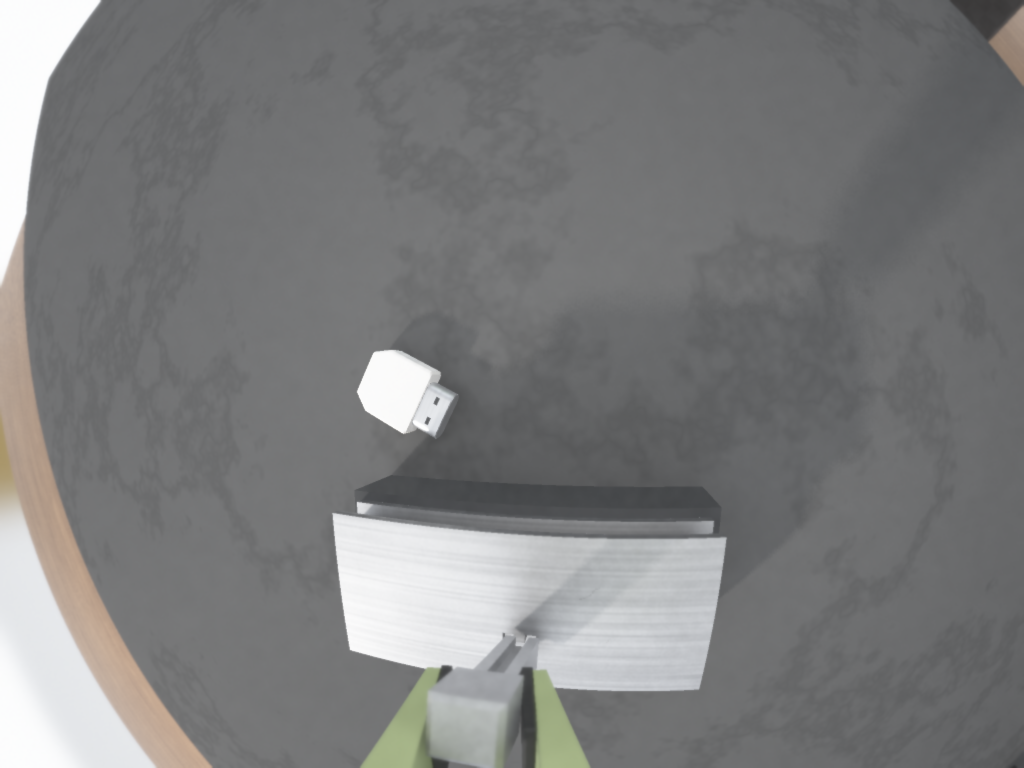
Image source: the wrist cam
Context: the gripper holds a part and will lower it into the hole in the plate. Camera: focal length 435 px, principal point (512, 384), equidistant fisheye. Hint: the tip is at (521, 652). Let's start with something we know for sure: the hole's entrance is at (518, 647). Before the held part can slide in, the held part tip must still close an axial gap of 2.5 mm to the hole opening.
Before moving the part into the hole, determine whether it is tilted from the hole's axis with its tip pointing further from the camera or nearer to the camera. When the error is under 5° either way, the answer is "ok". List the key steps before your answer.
Tip at (521, 652)
30 mm back along its center line: (494, 691)
If it were straight, that would be at (490, 735)
The difference has a component of 35.9 px nearer to the camera
At about 3.54 px/mm, that's 35.9 / 3.54 = 10.1 mm
Its tail end leans asin(10.1 / 30) = 20° that way, so its tip points further from the camera
Final answer: further
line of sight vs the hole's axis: 36°
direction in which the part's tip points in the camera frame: [0.18, 0.34, 0.92]
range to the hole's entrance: 11.4 cm
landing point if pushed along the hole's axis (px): (523, 646)
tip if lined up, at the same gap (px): (516, 653)
